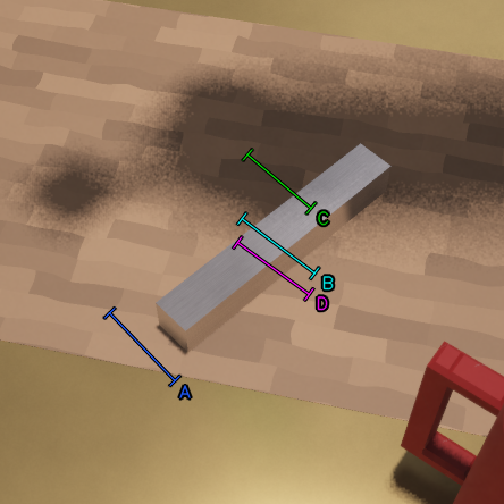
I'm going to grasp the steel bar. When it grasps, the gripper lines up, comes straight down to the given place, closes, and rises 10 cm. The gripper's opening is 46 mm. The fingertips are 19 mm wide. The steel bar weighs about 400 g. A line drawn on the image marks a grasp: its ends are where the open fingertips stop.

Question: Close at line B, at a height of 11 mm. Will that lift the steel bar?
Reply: Yes
